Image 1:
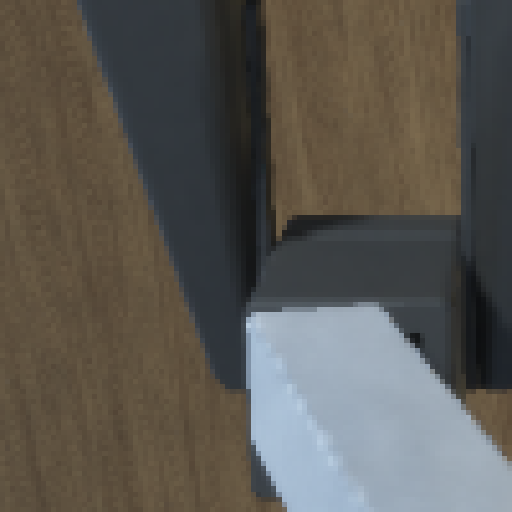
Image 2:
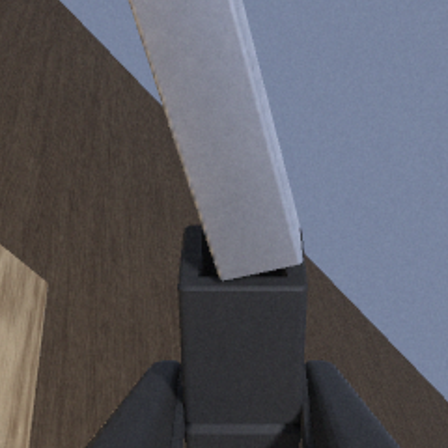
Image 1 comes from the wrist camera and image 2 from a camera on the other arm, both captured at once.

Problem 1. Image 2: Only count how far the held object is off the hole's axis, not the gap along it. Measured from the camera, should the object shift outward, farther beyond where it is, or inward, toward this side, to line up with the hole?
Outward
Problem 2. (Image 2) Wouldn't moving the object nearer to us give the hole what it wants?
No
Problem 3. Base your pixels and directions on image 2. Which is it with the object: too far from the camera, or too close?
Too close to the camera, 2.6 mm.
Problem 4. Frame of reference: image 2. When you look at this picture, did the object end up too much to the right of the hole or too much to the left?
right
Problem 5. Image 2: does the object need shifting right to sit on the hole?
no
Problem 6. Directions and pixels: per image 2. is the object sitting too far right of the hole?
yes
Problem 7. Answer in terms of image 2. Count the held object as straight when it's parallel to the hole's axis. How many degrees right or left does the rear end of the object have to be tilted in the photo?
14° right.
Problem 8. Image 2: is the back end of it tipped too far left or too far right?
left
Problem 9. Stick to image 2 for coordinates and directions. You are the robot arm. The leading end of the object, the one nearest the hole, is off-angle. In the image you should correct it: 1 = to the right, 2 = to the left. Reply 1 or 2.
2
